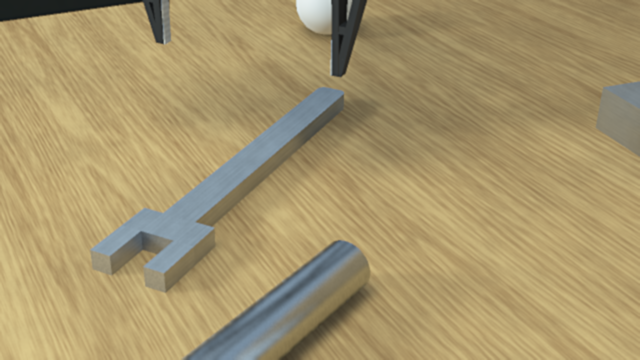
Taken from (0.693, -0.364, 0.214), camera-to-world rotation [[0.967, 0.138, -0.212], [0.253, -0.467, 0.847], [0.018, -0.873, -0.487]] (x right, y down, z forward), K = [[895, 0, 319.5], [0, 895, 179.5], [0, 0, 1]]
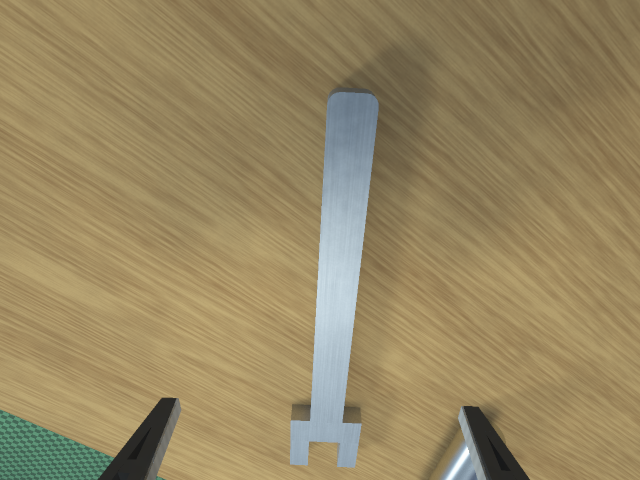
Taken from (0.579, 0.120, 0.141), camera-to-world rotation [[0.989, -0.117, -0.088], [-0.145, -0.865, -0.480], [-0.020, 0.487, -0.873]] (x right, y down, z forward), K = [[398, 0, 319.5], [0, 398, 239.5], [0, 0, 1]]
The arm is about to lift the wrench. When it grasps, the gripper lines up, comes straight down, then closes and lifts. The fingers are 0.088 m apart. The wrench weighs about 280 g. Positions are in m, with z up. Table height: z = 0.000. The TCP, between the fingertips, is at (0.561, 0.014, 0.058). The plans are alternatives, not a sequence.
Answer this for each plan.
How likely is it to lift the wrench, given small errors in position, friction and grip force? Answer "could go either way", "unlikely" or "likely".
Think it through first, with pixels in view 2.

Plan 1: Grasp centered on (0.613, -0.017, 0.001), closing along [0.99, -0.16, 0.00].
Open fingertips: (347, 335) and (536, 340)
Their height above the table: 0.001 m
Way in: a finger hits the wrench at (348, 344).
Answer: unlikely

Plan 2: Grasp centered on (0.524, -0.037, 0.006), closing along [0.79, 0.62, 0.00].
Open fingertips: (210, 431) and (323, 344)
Their height above the table: 0.006 m
Way in: a finger hits the wrench at (327, 353).
Answer: unlikely

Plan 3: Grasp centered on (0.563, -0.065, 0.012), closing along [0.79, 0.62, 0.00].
Open fingertips: (290, 469) and (414, 391)
Their height above the table: 0.012 m
Way in: clear.
Between the pads: nothing. They close 0.002 m short of it.
Answer: unlikely

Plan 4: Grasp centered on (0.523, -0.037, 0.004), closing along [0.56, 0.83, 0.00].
Open fingertips: (233, 438) and (297, 329)
Their height above the table: 0.004 m
Way in: clear.
Between the pads: nothing. They close 0.006 m to the side of it.
Answer: unlikely
